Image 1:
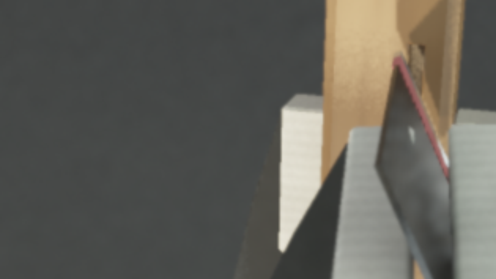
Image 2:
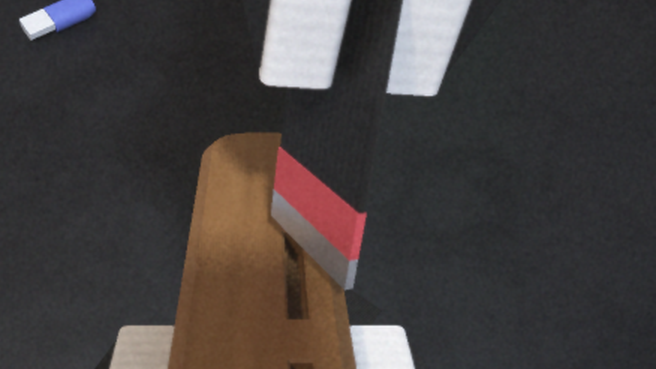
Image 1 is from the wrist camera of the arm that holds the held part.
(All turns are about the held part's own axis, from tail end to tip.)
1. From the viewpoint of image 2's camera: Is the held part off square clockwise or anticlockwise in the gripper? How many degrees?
21° anticlockwise
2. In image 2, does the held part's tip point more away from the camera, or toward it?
away
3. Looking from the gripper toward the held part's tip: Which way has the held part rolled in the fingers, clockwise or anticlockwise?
anticlockwise
